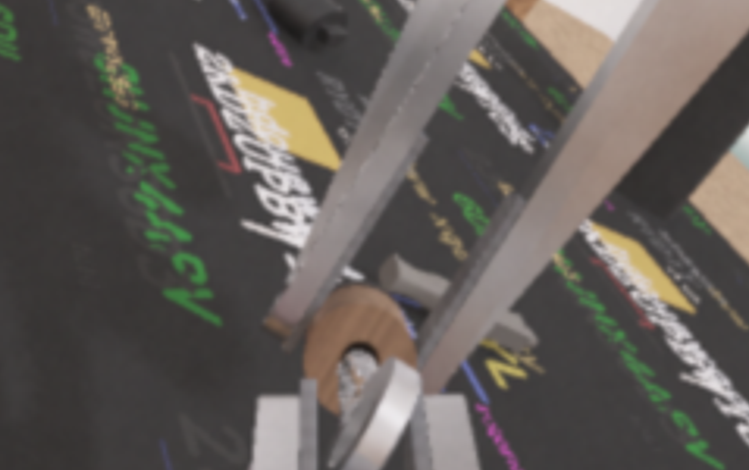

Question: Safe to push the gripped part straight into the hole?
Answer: No. Shift the gripped part 0.0010 m right and 0.0034 m down in the image. Then push it straight in.
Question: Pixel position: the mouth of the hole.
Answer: (360, 361)
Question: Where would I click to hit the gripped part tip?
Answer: (357, 372)
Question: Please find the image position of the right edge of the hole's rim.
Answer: (380, 361)
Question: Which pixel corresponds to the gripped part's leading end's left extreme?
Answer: (337, 372)
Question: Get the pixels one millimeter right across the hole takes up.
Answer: 7.1
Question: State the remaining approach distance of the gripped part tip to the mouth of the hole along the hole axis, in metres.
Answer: Hard to tell from nearly end-on: roughly 0.0160 to 0.0340 m. A side view would settle it.
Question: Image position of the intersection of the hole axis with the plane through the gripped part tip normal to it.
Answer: (365, 401)
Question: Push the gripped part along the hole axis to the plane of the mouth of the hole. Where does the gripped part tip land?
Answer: (353, 336)
